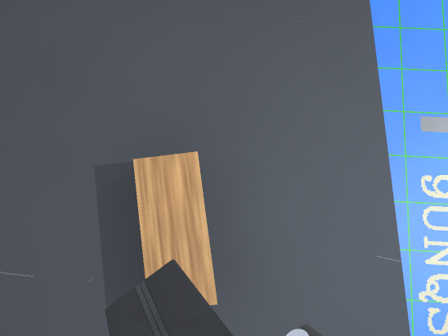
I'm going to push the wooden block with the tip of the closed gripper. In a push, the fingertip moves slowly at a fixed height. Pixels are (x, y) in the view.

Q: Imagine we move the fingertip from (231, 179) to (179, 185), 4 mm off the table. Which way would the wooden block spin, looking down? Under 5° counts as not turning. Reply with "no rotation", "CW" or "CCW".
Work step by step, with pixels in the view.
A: In the view, it goes mostly left.
The center of mass is at (174, 230).
The push's line passes above the center of mass.
Pushing left, above the center of mass, turns it counterclockwise.
Answer: CCW
